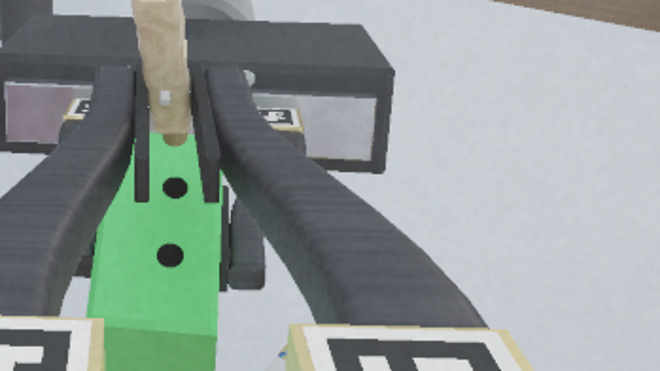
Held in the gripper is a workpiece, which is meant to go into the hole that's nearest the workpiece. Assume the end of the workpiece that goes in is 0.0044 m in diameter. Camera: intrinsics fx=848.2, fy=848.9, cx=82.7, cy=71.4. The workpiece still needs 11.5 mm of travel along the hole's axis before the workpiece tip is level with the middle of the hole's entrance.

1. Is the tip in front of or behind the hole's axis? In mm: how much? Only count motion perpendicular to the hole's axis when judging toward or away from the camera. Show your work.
Tip at [174, 135], hole at [175, 187]
Gap along the axis ≈ 11.5 mm
Pushed straight in, it lands at [175, 173]
Its miss has a component of 14.5 px away from the viewer
Scale that way ≈ 4.75 px/mm
Offset = 14.5 / 4.75 = 3.1 mm
=> 3.1 mm behind
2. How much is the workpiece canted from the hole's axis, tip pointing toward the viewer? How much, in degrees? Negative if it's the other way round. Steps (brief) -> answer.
Tip at [174, 135]
30 mm back along its center line: [162, 38]
If it were straight, that would be at [172, 12]
The difference has a component of 23.9 px toward the viewer
At about 5.18 px/mm, that's 23.9 / 5.18 = 4.6 mm
Its tail end leans asin(4.6 / 30) = 9° that way, so its tip points away from the viewer
=> -9
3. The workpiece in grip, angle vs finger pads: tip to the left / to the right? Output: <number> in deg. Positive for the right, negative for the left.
6
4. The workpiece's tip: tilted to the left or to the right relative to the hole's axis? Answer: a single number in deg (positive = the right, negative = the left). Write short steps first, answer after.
Tip at [174, 135]
30 mm back along its center line: [162, 38]
If it were straight, that would be at [172, 12]
The difference has a component of 10.7 px to the left
At about 7.11 px/mm, that's 10.7 / 7.11 = 1.5 mm
Its tail end leans asin(1.5 / 30) = 3° that way, so its tip points to the right
=> 3
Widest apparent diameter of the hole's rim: 26 px
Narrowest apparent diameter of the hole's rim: 22 px
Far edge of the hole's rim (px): [175, 176]
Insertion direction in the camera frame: [0.09, 0.64, 0.76]
